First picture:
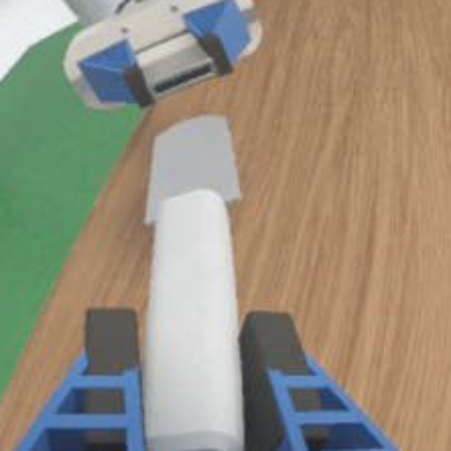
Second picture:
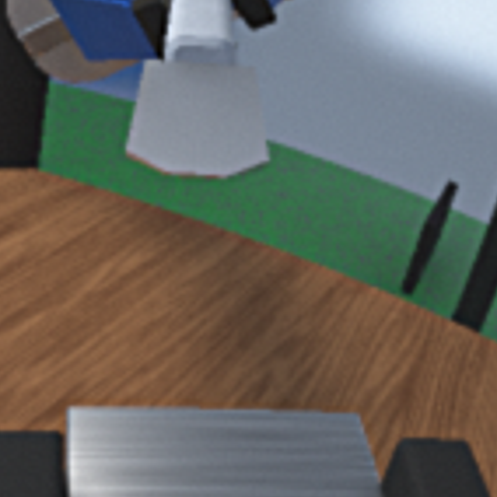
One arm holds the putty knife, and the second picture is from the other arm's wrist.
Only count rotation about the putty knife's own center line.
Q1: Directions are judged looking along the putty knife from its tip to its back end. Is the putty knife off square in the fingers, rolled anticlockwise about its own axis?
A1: no

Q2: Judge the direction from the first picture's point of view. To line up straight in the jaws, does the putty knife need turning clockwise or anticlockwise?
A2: clockwise

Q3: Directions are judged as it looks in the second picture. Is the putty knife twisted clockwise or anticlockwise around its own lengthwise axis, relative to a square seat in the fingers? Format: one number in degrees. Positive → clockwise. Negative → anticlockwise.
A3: 27

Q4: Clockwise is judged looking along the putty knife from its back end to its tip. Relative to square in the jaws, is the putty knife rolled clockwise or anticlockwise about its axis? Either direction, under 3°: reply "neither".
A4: anticlockwise
